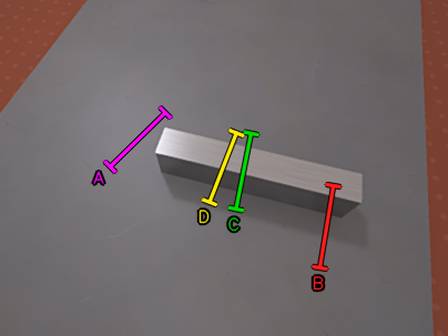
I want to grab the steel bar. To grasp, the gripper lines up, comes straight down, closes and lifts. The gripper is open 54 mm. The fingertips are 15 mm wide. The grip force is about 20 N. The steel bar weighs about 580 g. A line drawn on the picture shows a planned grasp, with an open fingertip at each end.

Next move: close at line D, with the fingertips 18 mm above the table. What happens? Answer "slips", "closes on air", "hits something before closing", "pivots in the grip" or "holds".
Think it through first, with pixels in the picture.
Open fingertips: [209, 202] and [236, 133]
Way in: clear.
The fingers overlap it by 13 mm from their tips.
Width at the pads: 20 mm
Once gripped, the pads press on it about 5° from head-on.
Weight: about 580 g
Center of mass: [253, 173], 20 mm horizontally from the middle of where it's gripped
The pads can hold that.
Answer: holds
